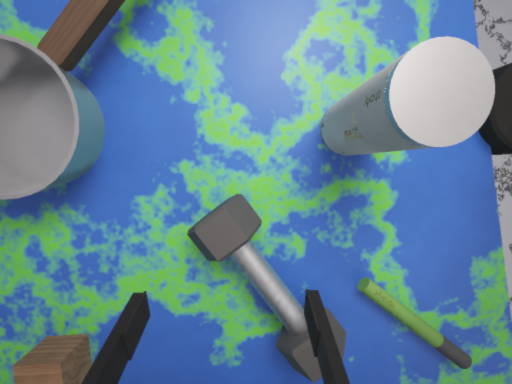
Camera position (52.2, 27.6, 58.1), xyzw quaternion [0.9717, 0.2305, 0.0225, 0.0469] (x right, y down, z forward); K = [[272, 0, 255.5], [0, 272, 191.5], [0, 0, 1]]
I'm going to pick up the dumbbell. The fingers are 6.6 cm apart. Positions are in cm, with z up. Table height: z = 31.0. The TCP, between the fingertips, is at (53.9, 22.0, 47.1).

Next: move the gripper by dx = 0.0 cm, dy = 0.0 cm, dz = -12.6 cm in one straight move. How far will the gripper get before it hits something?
About 10.8 cm

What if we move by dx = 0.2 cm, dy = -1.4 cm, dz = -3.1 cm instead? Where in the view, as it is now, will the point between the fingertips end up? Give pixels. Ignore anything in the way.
(223, 297)

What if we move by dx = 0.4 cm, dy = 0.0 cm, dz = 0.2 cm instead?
(235, 308)
